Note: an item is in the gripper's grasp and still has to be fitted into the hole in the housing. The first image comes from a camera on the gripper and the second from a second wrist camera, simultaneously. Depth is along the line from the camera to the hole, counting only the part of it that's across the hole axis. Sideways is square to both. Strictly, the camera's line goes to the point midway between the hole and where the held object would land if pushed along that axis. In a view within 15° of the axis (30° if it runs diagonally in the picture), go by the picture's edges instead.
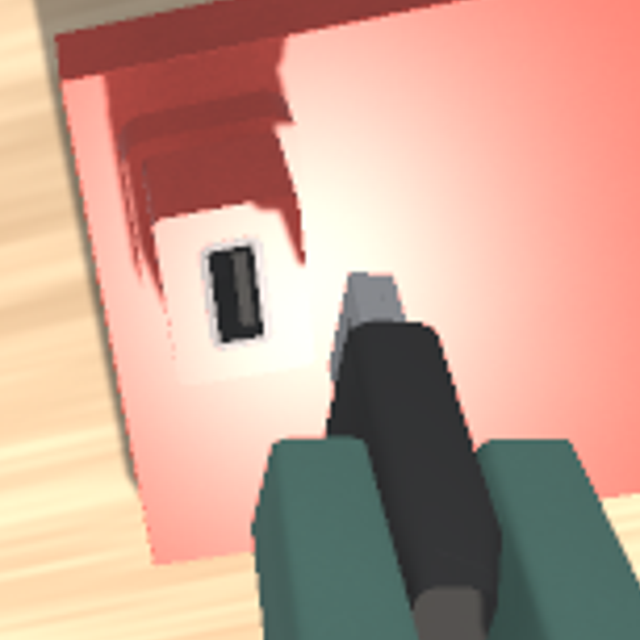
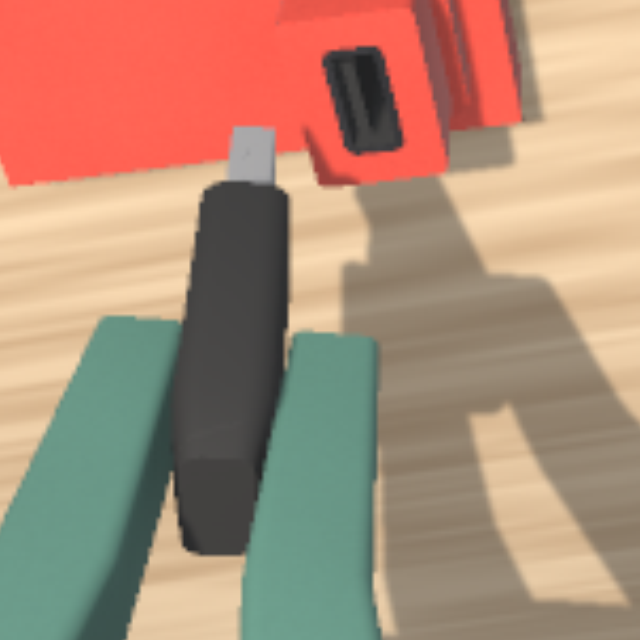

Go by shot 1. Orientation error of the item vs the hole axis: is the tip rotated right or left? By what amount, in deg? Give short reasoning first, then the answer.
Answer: Tip at [359, 321]
30 mm back along its center line: [410, 516]
If it were straight, that would be at [425, 520]
The difference has a component of 13.9 px left
At about 11.89 px/mm, that's 13.9 / 11.89 = 1.2 mm
Its rear end leans asin(1.2 / 30) = 2° that way, so its tip points right
So: 2° right
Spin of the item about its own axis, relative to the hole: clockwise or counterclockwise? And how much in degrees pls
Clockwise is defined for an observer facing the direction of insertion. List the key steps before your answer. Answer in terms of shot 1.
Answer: Across its tip, its midline runs from [337, 320] to [382, 322]
Matched to the hole, that would run from [337, 324] to [382, 317]
So it's rolled about 14° clockwise
So: 14° clockwise
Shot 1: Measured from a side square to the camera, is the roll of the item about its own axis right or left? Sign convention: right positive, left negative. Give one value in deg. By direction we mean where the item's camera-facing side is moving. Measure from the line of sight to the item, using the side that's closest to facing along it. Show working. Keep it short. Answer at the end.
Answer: Across its tip, its midline runs from [337, 320] to [382, 322]
Square to the camera, that would run from [337, 326] to [382, 315]
So it's rolled about 21° right
So: +21
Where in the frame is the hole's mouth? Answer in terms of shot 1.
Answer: [236, 294]
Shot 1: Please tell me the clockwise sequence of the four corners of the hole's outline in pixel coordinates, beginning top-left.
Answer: [207, 252], [253, 243], [264, 336], [220, 343]
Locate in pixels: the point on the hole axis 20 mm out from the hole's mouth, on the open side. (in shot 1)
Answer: [264, 411]
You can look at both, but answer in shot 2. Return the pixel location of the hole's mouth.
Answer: [363, 101]
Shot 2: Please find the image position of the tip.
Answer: [254, 170]
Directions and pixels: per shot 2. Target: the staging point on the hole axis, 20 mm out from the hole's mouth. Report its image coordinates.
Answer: [350, 218]
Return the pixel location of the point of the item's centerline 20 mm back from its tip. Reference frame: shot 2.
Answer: [240, 300]
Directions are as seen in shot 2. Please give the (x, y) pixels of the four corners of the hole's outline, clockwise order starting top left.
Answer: [330, 58], [374, 52], [396, 143], [354, 148]
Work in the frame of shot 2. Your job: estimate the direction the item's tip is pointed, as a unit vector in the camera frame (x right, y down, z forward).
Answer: [-0.03, -0.61, 0.79]
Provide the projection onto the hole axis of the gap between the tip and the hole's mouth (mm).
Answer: 9.1
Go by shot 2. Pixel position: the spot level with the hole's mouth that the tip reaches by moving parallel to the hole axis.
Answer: [264, 119]
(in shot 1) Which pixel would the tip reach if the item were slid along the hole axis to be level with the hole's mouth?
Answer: [343, 270]
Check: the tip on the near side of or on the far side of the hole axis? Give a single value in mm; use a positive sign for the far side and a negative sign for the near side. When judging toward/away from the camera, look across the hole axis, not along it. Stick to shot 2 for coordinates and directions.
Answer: +4.4
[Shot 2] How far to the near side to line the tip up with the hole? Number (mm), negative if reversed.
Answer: +4.4
